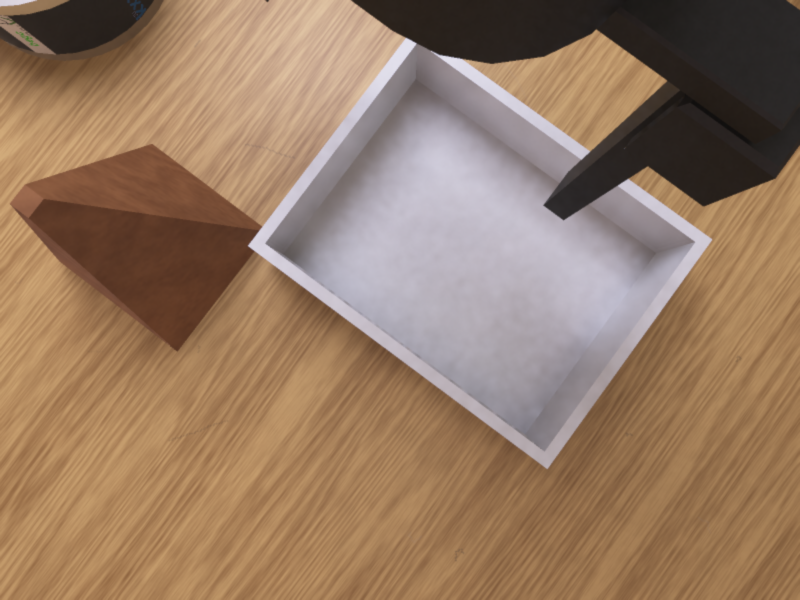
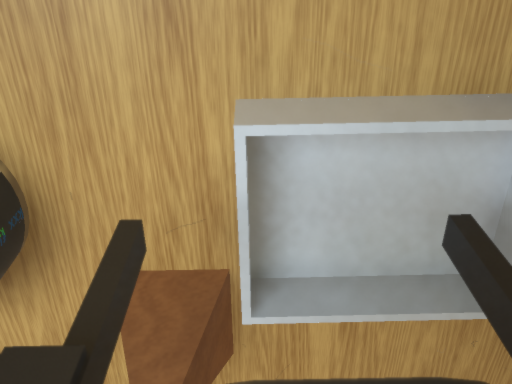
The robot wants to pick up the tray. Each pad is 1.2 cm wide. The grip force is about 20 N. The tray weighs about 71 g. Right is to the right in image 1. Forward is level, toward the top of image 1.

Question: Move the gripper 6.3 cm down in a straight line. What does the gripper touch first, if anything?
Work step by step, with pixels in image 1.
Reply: Path of the gripper's tip: [416, 88] to [411, 158]
Height above the table: 5.5 cm to -0.8 cm
After 5.3 cm, a finger hits the tray at [524, 217].
Answer: The tray
